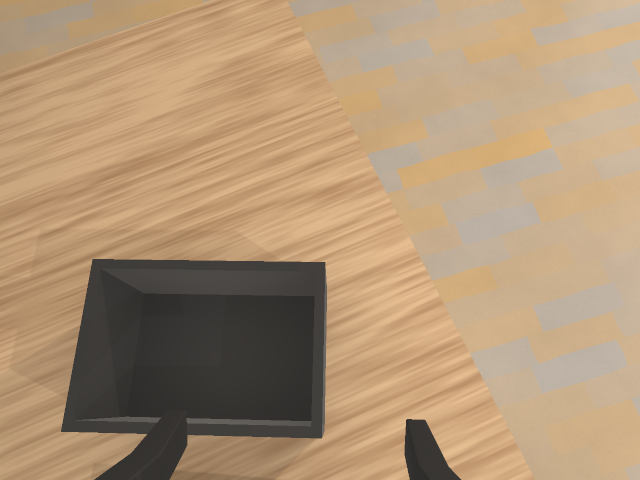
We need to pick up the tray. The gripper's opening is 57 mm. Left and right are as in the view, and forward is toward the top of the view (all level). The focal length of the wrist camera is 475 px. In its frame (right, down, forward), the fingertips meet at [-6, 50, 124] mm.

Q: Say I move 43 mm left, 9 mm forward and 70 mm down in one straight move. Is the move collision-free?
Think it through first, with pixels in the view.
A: Path of the gripper's tip: [295, 432] to [204, 399]
Height above the table: 102 mm to 32 mm
After 58 mm, a finger hits the tray at [313, 422].
Answer: No.
